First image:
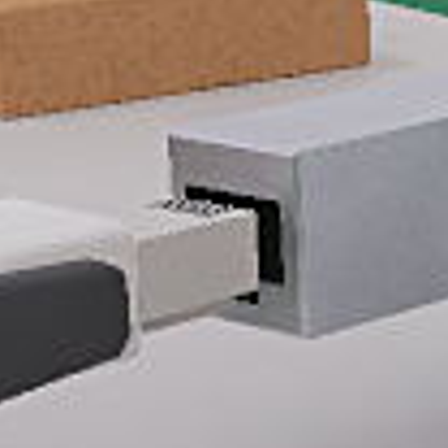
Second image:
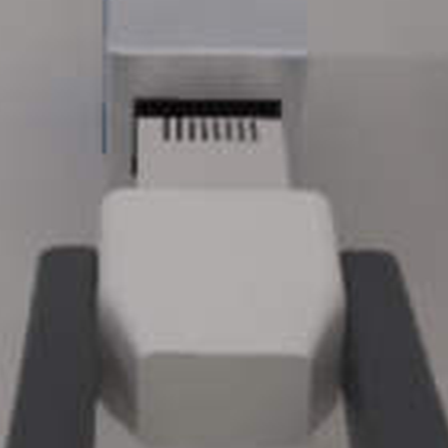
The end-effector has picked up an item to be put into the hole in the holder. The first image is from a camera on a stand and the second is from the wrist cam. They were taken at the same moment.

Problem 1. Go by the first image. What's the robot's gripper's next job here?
It's lined up and straight, so guide it straight in.
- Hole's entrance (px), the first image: x=233, y=234
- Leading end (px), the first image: x=213, y=240
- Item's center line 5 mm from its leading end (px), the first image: x=169, y=252
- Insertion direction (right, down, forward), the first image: [0.68, -0.21, 0.70]
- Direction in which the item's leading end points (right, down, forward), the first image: [0.68, -0.21, 0.70]
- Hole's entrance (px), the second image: x=206, y=137
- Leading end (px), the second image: x=208, y=152
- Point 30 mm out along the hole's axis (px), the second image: x=218, y=350
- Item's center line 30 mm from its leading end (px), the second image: x=221, y=370
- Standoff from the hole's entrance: 2.4 mm
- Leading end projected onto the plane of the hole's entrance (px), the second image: x=207, y=138
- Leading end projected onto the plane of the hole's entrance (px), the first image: x=234, y=235
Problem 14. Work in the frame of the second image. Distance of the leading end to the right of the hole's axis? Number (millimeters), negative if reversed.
0.1
